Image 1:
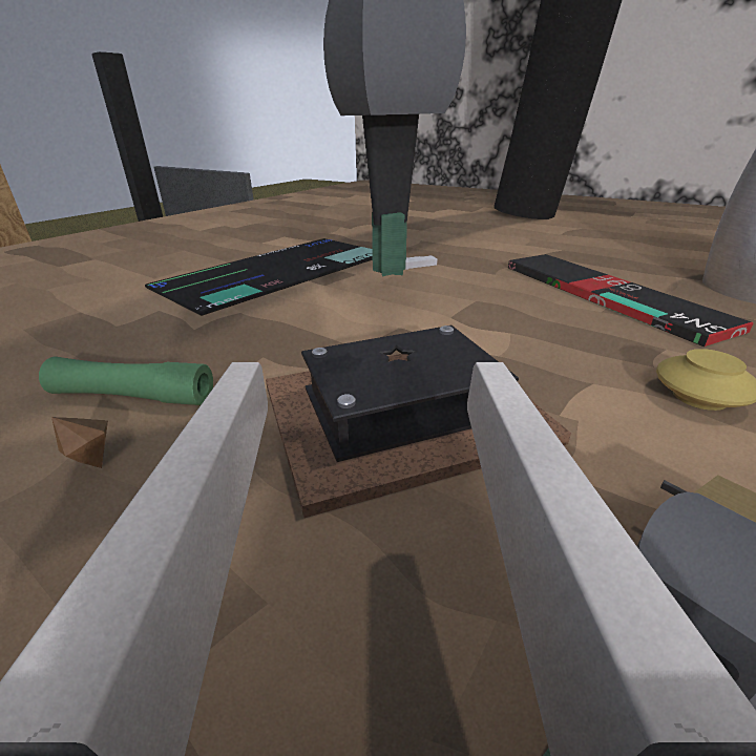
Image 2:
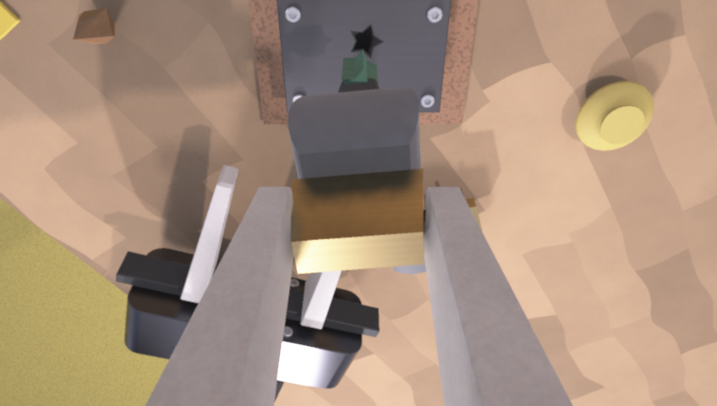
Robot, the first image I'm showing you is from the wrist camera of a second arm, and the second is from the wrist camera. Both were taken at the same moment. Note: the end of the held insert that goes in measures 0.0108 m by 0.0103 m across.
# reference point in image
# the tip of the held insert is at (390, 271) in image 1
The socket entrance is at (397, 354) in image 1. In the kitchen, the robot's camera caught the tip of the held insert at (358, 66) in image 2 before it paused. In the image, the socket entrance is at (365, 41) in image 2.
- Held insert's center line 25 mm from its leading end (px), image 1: (390, 186)
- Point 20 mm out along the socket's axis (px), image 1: (398, 300)
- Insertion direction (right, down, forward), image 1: [0.02, 0.86, 0.51]
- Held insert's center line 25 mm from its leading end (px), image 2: (358, 98)
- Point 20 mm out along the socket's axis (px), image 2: (366, 60)
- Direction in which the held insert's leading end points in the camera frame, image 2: [0.00, -0.58, 0.81]
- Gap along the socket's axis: 29 mm
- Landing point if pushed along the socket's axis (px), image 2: (358, 37)
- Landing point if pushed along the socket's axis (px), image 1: (389, 353)
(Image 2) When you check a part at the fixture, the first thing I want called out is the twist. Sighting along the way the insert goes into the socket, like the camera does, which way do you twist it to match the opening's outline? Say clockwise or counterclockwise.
clockwise
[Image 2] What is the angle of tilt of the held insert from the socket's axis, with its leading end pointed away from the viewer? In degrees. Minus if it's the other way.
0
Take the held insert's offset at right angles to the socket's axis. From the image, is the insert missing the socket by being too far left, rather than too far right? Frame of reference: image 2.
Yes
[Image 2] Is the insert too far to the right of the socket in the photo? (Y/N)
N
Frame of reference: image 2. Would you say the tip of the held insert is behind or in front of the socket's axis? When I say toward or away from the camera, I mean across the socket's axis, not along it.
In front
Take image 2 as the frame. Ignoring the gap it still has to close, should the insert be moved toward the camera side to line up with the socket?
No
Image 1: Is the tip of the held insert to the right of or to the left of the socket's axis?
Left
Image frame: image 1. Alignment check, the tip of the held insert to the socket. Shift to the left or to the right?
Right
